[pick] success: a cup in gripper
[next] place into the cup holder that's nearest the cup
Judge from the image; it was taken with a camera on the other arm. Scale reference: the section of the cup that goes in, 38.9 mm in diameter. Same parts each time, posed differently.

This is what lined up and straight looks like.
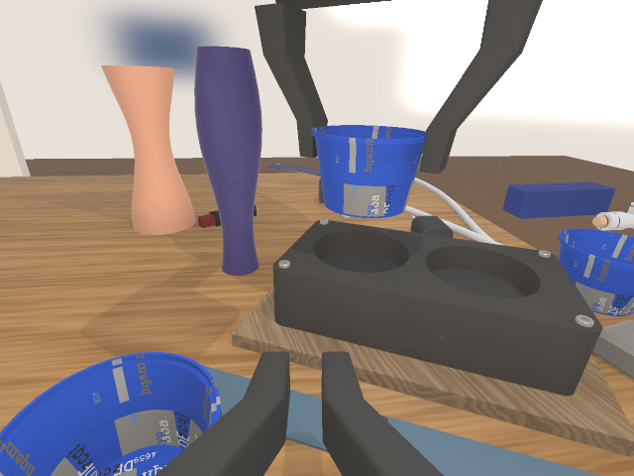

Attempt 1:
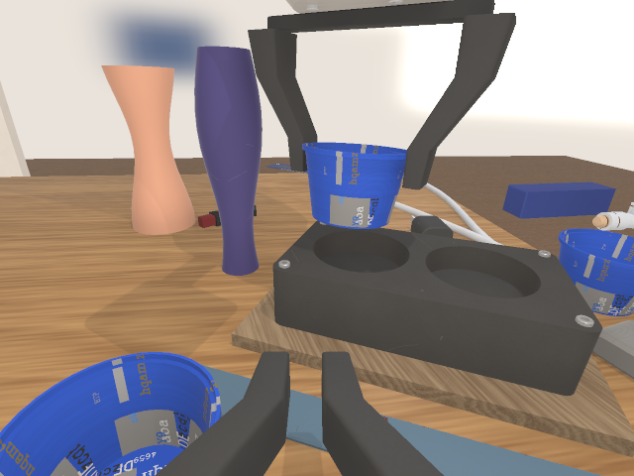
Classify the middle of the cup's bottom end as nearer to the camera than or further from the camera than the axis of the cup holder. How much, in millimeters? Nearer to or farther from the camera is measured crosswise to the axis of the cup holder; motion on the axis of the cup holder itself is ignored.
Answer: 3.9 mm further
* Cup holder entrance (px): [360, 249]

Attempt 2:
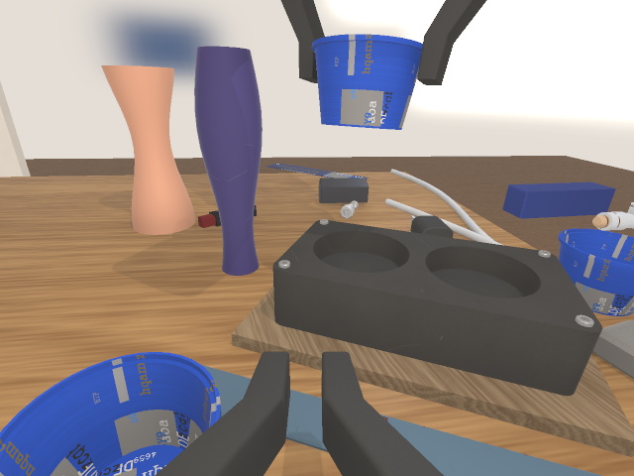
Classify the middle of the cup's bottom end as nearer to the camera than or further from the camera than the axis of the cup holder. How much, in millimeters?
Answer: 15.6 mm further
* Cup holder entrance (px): [360, 249]

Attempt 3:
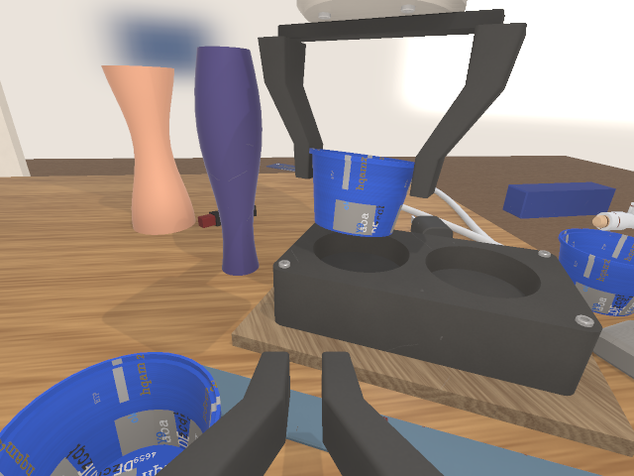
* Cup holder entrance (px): [360, 249]

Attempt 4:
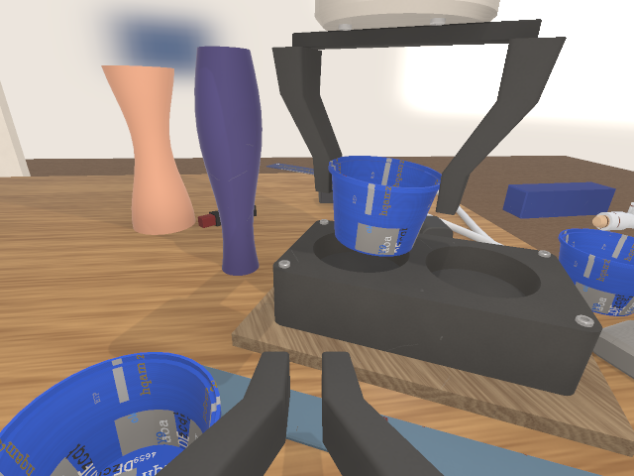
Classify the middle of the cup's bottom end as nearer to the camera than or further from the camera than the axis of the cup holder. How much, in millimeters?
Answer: 1.4 mm nearer
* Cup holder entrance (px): [360, 249]

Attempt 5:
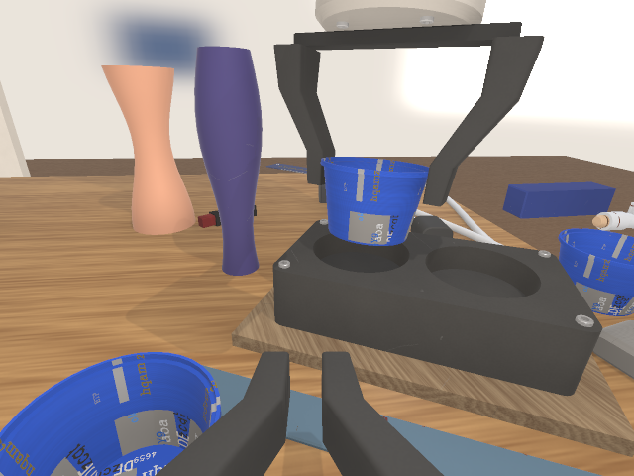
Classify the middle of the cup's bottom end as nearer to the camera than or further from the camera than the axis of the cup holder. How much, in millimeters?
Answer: 0.7 mm further
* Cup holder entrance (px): [360, 249]

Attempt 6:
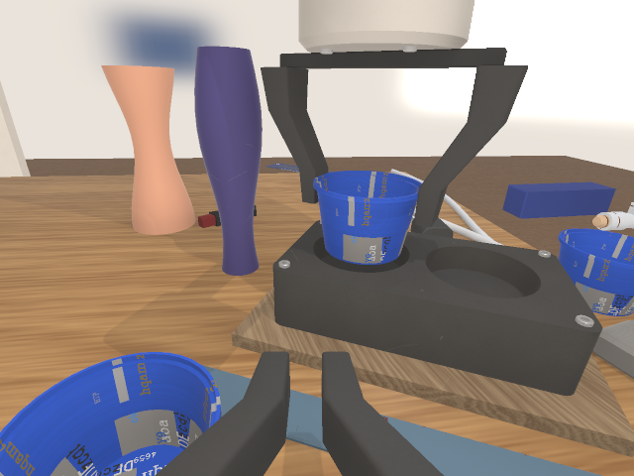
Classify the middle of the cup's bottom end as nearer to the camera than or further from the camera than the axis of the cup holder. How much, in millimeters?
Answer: 2.2 mm further
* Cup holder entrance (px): [360, 249]

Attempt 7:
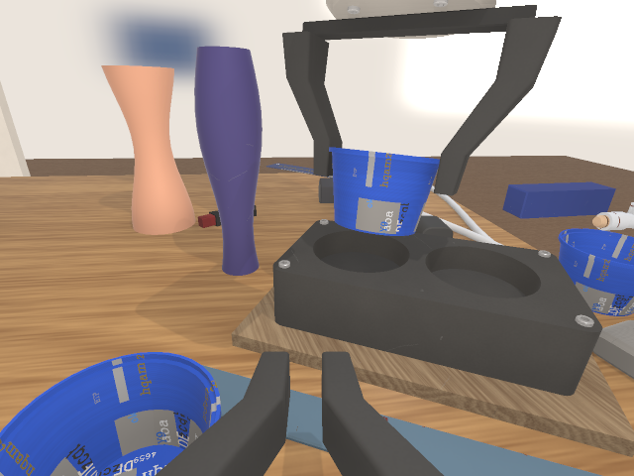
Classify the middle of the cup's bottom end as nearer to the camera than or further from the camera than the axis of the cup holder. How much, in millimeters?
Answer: 2.8 mm nearer
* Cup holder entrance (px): [360, 249]
